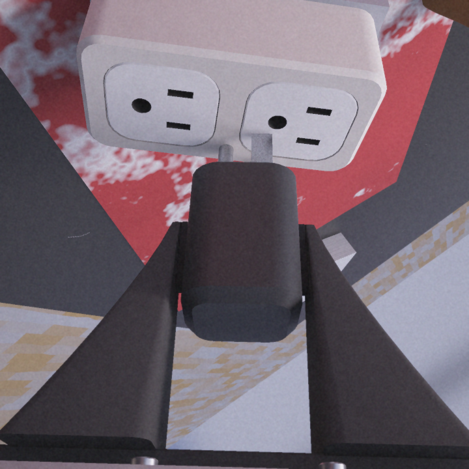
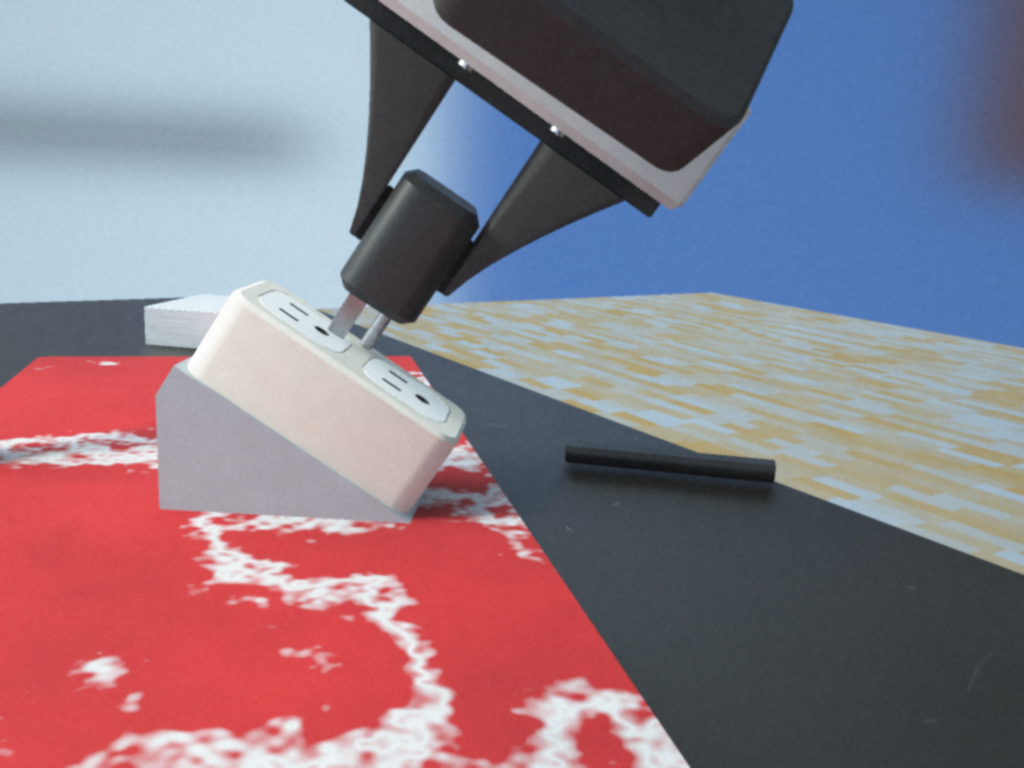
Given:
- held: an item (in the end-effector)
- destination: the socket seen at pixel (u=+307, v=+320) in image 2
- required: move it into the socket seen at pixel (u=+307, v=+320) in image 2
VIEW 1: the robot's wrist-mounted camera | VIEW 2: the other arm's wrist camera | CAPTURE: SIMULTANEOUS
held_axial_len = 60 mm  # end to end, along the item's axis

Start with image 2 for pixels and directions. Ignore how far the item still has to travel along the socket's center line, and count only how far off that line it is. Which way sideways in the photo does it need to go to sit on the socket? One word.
left
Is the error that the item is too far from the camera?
Yes
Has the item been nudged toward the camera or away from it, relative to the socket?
Away from it
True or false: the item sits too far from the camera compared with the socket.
True
